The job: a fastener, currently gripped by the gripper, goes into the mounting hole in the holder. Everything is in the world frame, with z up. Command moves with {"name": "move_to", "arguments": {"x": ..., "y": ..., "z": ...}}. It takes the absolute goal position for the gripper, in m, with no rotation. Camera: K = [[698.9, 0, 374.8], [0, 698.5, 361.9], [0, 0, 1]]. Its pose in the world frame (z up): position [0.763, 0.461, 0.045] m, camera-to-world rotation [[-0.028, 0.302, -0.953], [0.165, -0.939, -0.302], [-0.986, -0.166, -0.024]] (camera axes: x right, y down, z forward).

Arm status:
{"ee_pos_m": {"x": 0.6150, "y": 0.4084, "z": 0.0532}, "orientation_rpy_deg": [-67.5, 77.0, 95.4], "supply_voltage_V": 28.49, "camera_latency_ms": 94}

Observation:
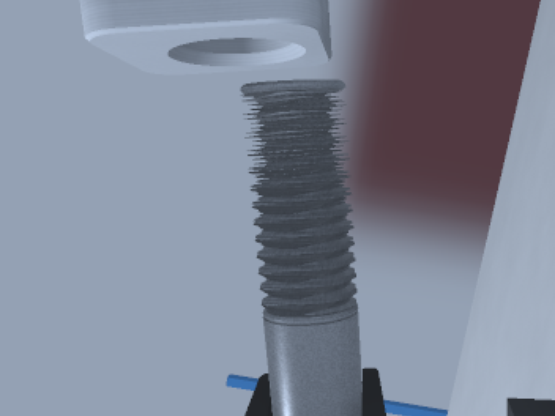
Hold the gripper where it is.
{"name": "move_to", "arguments": {"x": 0.6150, "y": 0.4084, "z": 0.0532}}
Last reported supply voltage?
28.49 V
